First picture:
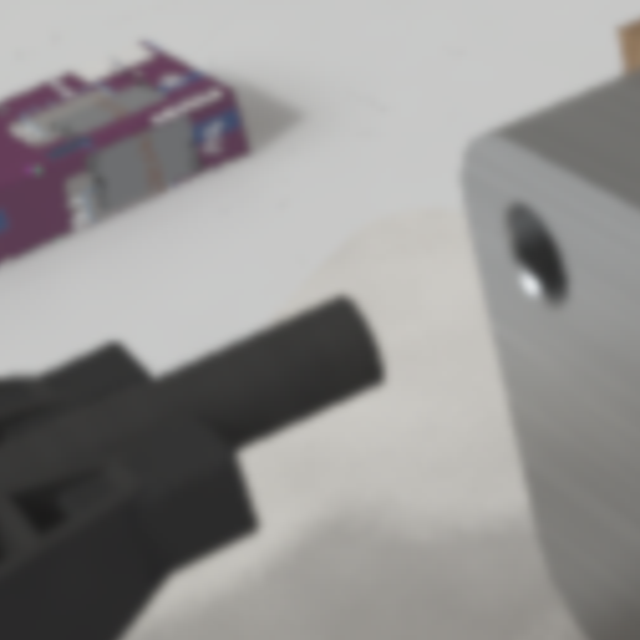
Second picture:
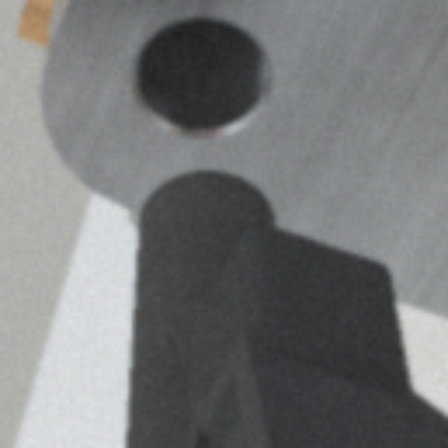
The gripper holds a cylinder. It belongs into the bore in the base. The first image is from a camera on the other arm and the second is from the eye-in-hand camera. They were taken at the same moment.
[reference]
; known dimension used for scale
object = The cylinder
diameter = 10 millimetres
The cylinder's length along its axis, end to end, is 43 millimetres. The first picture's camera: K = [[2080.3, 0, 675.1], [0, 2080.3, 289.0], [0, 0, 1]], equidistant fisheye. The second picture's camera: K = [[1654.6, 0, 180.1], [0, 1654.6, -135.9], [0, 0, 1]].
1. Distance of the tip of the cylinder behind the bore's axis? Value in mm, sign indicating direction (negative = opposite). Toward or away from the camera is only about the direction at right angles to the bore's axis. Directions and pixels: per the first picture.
-0.1
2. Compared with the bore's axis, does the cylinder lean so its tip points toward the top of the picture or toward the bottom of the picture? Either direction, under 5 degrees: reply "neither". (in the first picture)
neither
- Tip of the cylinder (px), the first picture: (360, 340)
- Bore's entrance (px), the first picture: (536, 255)
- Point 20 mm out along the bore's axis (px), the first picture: (367, 333)
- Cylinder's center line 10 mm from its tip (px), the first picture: (271, 380)
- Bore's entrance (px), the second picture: (201, 78)
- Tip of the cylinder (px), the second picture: (207, 228)
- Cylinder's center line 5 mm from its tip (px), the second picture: (207, 272)
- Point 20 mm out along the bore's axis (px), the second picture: (203, 222)
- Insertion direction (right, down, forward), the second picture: [0.00, -0.40, 0.92]
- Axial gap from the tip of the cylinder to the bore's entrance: 20.9 mm
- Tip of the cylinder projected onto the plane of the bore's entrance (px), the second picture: (204, 76)
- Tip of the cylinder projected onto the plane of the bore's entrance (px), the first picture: (537, 257)
